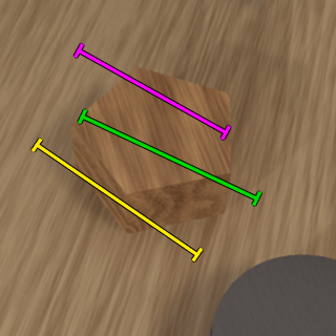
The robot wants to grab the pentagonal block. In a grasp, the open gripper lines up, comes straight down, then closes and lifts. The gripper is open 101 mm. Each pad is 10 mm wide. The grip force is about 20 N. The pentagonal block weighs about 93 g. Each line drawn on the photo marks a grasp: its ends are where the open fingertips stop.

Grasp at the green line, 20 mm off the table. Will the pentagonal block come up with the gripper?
Yes.
